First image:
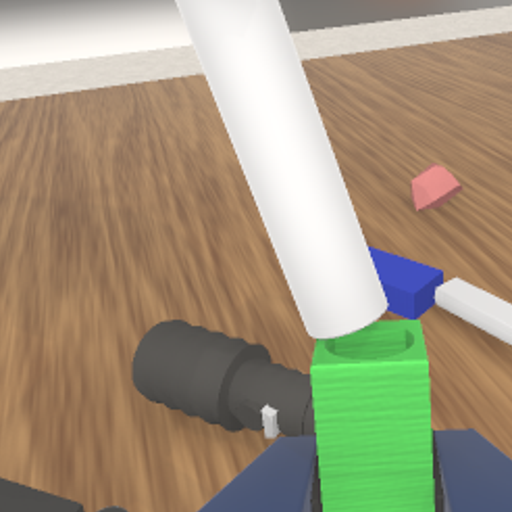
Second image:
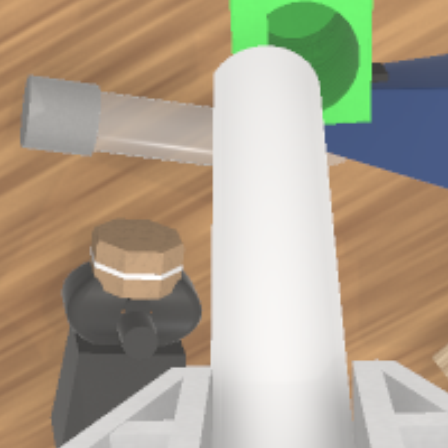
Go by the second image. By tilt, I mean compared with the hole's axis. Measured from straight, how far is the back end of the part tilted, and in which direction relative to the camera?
16°, away from the camera

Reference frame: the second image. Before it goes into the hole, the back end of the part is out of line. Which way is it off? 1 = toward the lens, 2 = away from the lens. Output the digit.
2

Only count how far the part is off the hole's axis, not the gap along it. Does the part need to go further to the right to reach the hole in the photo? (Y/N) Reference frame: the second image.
Y

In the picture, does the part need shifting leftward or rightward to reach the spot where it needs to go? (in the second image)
It needs shifting rightward.

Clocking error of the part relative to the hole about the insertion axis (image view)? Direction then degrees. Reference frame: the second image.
CCW 25 deg

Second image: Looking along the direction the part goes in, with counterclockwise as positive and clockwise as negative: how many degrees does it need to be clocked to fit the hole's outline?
-25°

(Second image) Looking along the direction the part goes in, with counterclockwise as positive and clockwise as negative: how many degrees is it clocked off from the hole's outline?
25°

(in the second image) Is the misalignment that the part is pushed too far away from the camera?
Yes
